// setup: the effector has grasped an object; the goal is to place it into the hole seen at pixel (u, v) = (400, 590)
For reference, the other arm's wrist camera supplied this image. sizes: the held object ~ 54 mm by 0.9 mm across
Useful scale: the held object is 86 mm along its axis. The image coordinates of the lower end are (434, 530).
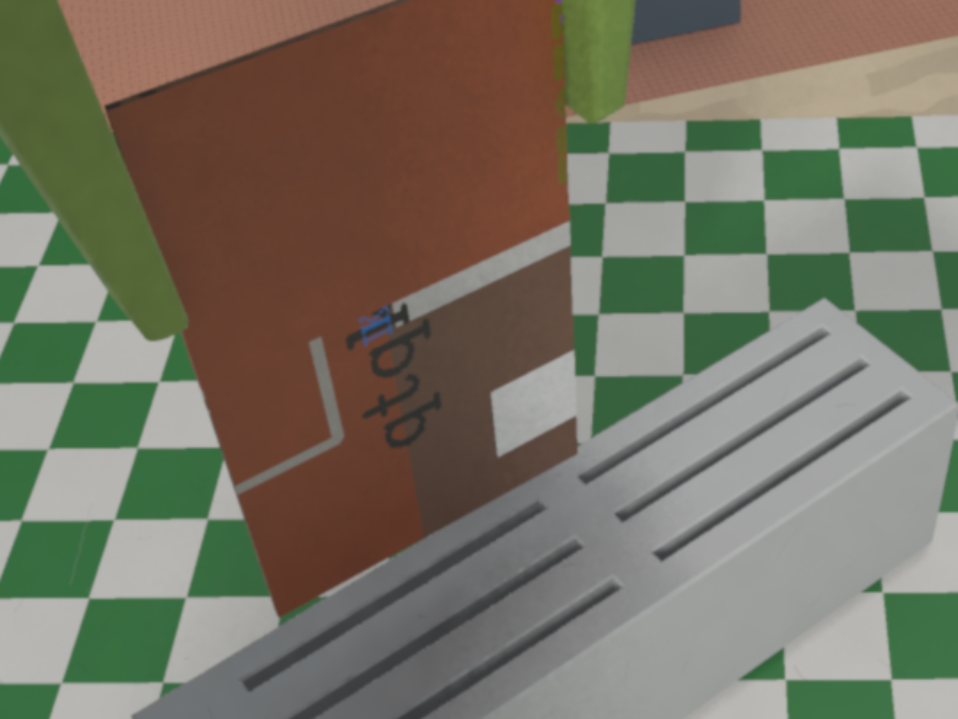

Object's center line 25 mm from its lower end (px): (415, 418)
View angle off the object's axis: 40°
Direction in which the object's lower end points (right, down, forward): [-0.03, 0.62, 0.78]
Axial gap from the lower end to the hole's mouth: 10.1 mm
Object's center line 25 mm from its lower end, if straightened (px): (404, 422)
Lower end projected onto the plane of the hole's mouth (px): (445, 568)

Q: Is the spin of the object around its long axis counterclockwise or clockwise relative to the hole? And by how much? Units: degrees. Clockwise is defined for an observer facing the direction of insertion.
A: 0°

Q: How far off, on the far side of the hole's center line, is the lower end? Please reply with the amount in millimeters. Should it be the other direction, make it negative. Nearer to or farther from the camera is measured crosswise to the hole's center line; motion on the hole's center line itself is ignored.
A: 1.5

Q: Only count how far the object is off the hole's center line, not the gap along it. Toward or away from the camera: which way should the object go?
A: Toward the camera

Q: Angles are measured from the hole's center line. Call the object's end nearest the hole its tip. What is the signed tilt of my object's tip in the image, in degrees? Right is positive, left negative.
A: -4°

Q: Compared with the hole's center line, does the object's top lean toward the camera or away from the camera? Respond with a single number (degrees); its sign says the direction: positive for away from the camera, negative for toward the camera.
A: 0
